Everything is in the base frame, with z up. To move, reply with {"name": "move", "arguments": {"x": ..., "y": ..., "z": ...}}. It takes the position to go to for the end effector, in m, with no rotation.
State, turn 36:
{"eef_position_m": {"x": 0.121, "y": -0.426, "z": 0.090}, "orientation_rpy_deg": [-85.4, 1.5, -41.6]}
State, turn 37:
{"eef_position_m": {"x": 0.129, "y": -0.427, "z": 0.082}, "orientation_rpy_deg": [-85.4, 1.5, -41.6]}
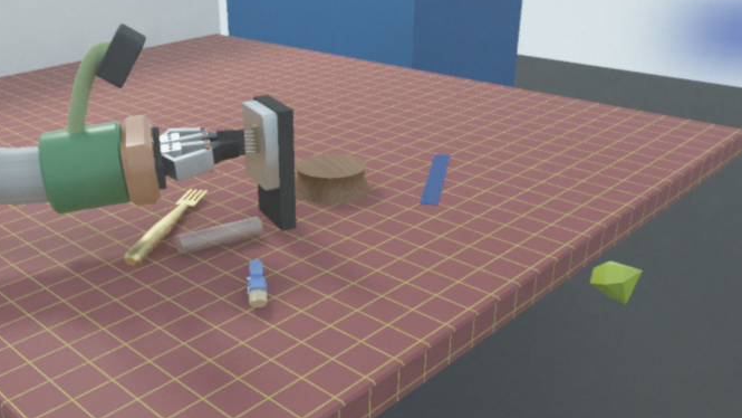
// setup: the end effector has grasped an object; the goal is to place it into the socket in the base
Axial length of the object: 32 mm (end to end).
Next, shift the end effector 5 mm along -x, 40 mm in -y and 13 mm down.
{"name": "move", "arguments": {"x": 0.124, "y": -0.467, "z": 0.069}}
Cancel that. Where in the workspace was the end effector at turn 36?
{"x": 0.121, "y": -0.426, "z": 0.090}
